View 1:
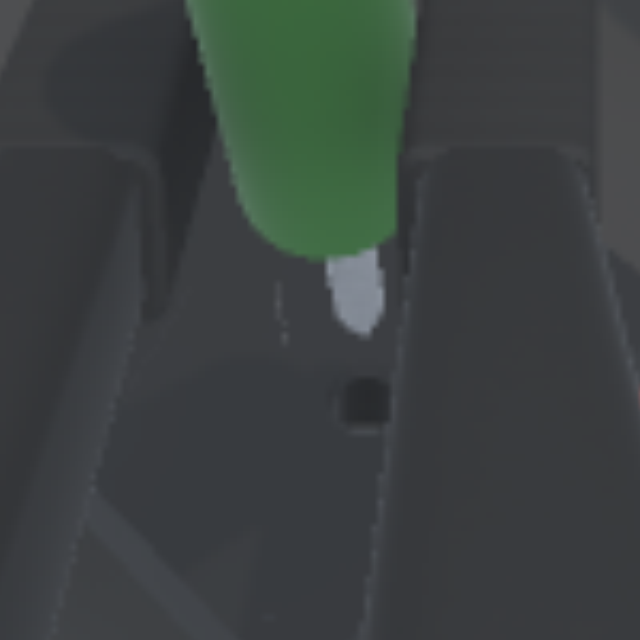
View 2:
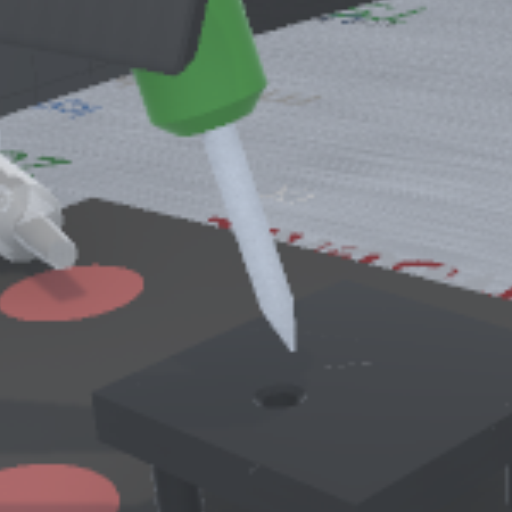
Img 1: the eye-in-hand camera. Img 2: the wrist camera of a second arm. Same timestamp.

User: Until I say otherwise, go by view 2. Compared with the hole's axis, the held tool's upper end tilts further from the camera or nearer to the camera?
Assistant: Further
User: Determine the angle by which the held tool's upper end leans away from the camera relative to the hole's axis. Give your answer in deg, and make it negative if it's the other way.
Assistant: 5
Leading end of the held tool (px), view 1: (365, 332)
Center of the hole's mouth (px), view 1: (366, 398)
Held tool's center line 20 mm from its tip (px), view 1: (341, 205)
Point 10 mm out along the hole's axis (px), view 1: (368, 304)
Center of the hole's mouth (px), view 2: (279, 396)
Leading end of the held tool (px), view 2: (293, 350)
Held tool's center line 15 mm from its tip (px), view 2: (244, 210)
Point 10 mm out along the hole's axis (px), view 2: (273, 303)
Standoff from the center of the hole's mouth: 0.48 cm
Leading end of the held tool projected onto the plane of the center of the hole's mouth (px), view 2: (296, 394)
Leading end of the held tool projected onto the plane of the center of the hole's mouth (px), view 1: (364, 376)
